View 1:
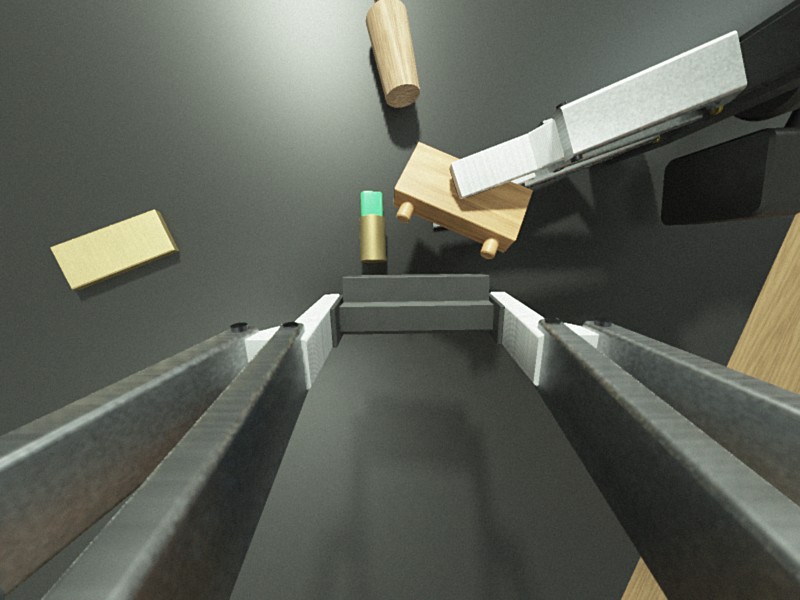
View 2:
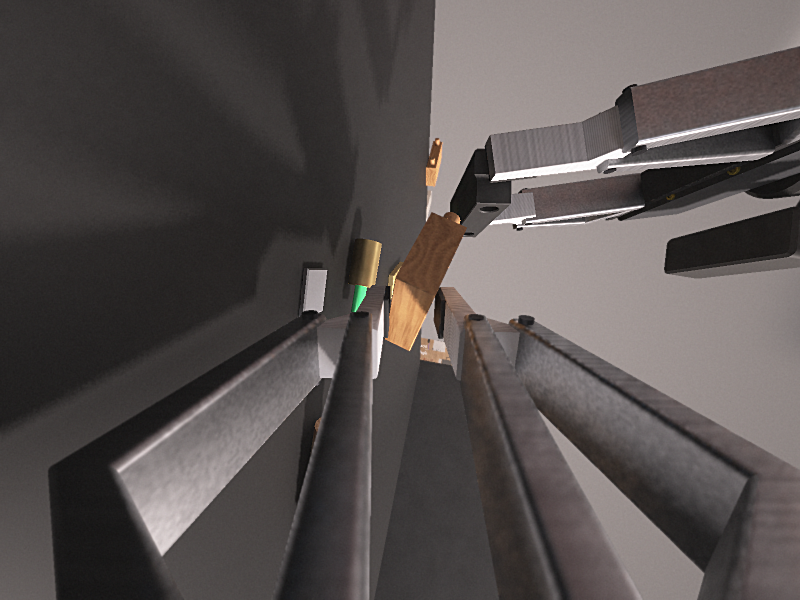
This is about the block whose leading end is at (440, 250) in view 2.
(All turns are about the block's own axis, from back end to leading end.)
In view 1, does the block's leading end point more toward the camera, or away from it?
Toward
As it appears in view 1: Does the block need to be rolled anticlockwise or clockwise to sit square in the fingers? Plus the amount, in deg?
Clockwise, 6°
